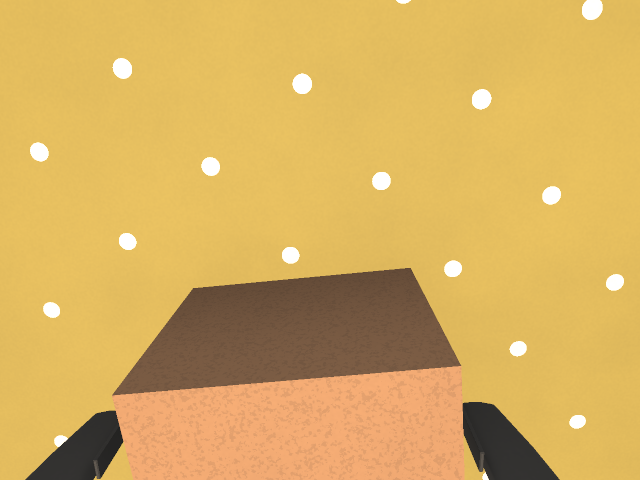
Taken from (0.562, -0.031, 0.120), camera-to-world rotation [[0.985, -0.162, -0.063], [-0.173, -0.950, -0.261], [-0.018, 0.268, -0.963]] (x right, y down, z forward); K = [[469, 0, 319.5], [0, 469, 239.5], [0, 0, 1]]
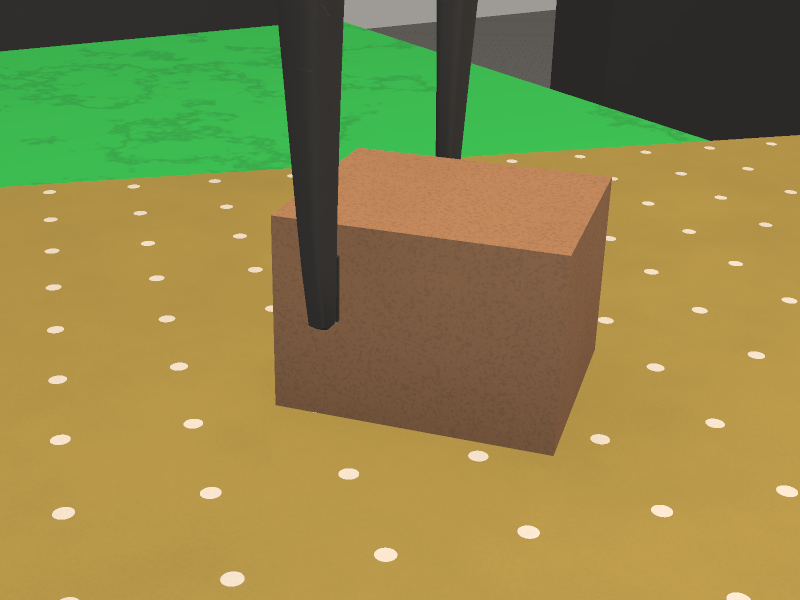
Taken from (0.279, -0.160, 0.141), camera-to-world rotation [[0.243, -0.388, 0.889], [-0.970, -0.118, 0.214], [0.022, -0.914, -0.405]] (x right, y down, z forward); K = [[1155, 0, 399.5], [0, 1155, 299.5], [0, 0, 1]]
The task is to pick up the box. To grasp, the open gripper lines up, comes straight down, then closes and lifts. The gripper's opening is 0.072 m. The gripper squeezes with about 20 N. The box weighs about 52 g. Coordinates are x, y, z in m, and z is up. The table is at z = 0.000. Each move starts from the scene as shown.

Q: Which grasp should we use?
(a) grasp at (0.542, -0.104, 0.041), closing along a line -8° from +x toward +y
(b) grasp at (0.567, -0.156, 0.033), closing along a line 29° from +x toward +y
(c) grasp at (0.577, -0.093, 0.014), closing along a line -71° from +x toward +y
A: (a)

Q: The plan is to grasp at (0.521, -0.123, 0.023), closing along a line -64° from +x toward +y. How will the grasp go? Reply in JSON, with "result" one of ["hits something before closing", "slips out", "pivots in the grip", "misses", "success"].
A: {"result": "slips out"}

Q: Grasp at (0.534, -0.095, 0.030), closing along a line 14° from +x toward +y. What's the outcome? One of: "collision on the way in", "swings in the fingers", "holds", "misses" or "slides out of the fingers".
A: collision on the way in

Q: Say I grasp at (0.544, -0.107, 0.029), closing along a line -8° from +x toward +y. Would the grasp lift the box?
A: Yes

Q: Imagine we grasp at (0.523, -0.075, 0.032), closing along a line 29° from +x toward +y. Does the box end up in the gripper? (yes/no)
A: no

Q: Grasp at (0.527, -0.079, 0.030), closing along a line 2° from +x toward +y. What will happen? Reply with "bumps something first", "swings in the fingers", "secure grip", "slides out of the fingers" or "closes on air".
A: bumps something first
